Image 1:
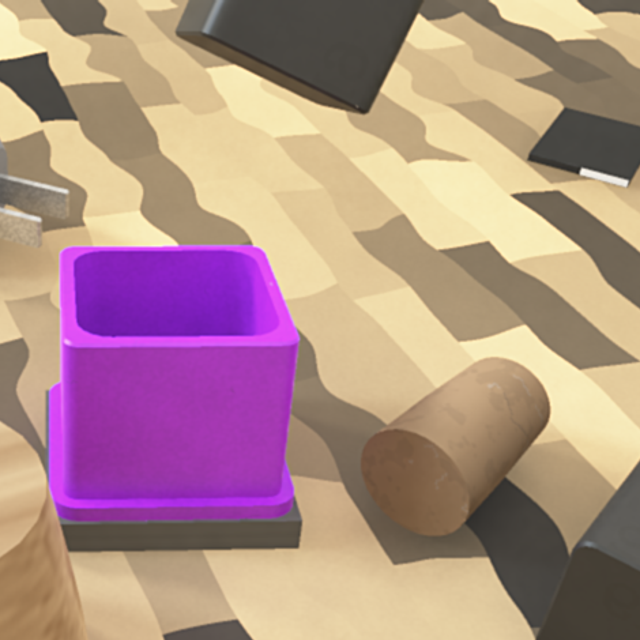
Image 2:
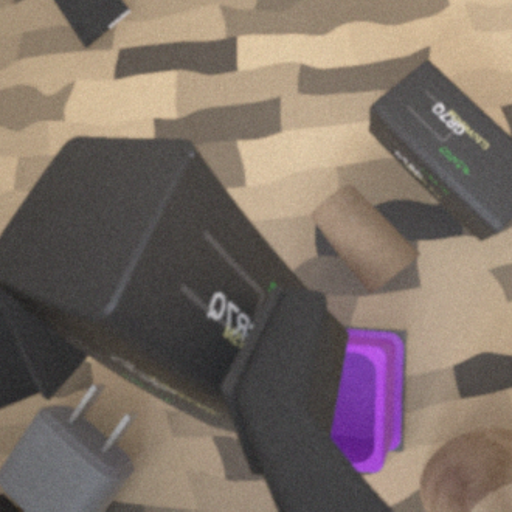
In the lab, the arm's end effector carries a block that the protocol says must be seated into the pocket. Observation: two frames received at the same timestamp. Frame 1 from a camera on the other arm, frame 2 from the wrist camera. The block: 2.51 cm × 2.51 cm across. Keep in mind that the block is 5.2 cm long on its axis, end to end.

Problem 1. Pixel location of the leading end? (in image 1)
(265, 73)
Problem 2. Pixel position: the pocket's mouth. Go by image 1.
(171, 290)
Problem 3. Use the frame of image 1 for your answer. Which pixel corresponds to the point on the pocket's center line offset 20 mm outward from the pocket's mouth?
(178, 166)
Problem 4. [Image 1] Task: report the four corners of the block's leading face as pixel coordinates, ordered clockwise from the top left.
(173, 35), (203, 35), (368, 116), (317, 104)
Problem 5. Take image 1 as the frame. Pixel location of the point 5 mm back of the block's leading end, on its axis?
(281, 39)
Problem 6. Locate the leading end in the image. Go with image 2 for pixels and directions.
(275, 378)
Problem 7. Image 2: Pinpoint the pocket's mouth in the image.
(311, 404)
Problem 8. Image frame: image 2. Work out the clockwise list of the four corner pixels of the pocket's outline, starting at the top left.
(254, 338), (377, 354), (374, 465), (248, 446)
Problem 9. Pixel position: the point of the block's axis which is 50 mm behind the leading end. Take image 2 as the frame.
(88, 218)
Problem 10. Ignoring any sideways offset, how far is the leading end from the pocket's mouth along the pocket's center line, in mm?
33.7 mm
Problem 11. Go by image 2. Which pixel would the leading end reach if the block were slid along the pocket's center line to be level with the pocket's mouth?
(317, 361)
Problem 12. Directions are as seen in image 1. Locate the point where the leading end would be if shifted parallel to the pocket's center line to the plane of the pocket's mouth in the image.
(246, 292)
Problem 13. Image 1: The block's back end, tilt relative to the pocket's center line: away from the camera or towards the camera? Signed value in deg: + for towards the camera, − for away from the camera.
-19
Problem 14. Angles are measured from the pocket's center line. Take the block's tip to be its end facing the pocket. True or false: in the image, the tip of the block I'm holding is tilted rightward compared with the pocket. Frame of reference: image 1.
False
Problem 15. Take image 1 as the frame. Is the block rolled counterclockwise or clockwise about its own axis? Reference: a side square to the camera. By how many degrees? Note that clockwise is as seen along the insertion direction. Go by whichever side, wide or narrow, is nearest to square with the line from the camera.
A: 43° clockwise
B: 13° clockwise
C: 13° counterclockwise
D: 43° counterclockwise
C
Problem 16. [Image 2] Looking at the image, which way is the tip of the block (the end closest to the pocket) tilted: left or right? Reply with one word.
right
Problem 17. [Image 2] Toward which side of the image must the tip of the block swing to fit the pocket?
Left
